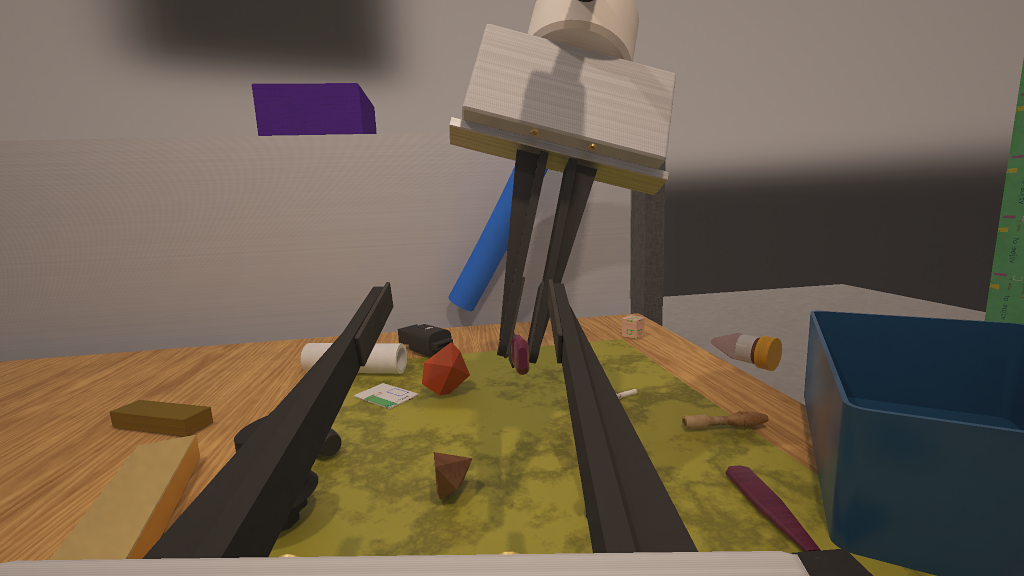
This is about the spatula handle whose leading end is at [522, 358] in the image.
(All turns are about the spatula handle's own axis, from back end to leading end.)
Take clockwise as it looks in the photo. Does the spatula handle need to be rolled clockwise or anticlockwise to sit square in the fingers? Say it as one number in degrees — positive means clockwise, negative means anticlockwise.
16
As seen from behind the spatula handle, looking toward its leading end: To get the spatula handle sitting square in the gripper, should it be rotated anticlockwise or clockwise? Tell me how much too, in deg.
anticlockwise, 16°
